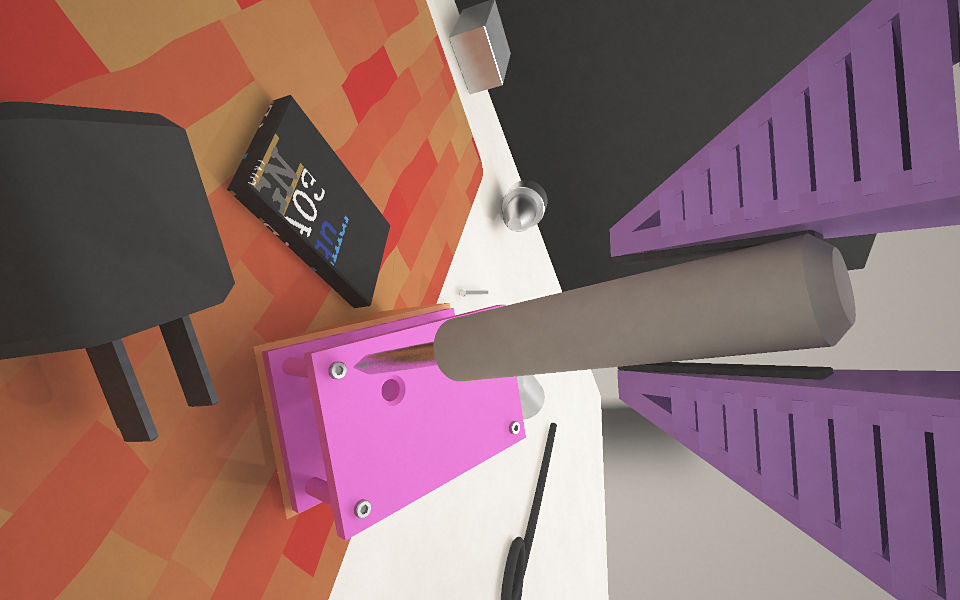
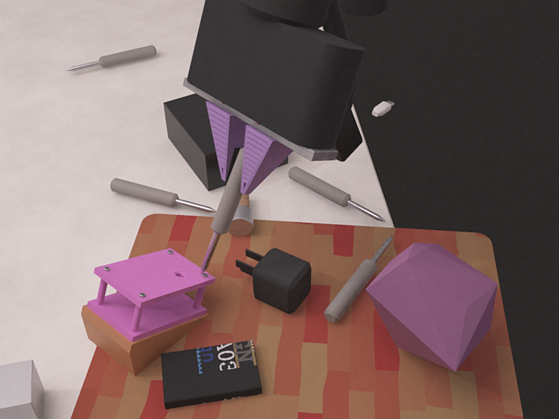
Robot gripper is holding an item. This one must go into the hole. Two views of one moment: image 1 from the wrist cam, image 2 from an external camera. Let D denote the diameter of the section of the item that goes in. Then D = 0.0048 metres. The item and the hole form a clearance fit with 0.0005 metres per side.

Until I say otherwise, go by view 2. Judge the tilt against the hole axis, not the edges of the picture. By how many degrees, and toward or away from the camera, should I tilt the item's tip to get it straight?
5 degrees, toward the camera.
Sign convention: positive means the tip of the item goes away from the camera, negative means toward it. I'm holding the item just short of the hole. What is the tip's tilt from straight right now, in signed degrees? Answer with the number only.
5
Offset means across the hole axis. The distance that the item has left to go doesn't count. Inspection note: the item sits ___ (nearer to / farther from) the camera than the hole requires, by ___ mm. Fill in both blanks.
Farther from, 2.9 mm
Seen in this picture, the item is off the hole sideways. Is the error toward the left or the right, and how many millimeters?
Toward the right, 14.0 mm
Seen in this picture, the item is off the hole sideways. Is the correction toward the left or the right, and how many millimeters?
Toward the left, 14.0 mm
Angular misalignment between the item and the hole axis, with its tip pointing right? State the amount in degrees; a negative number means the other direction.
-5
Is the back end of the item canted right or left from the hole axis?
Right
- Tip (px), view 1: (354, 366)
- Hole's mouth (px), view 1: (393, 390)
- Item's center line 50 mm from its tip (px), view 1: (500, 342)
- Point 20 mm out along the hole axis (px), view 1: (441, 396)
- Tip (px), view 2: (201, 274)
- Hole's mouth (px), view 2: (180, 274)
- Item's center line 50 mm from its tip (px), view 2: (224, 214)
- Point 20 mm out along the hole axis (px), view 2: (186, 248)
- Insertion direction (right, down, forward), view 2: [-0.27, 0.89, 0.36]
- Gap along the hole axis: 1.9 mm
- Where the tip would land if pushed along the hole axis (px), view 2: (200, 277)
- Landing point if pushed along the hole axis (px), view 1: (350, 366)
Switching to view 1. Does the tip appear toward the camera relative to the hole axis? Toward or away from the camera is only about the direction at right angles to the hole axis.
Yes
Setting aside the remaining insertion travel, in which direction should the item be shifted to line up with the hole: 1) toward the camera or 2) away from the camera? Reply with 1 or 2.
2
